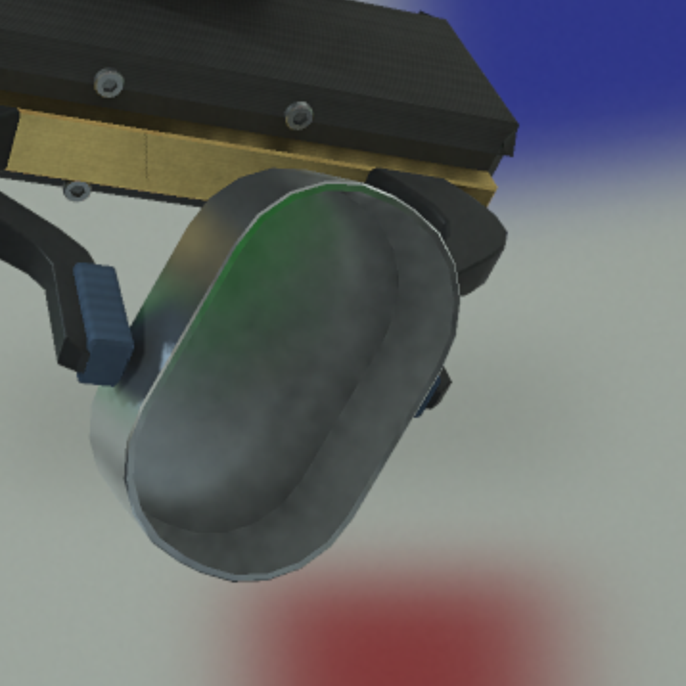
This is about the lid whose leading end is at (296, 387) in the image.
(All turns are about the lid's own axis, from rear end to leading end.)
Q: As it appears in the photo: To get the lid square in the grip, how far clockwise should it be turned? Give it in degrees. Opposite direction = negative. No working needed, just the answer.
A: -21

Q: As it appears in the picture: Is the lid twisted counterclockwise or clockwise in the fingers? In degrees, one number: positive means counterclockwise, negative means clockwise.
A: -21

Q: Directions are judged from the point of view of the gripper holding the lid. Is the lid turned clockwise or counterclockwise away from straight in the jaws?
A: Counterclockwise

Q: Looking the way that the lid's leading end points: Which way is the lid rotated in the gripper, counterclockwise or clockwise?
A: Counterclockwise
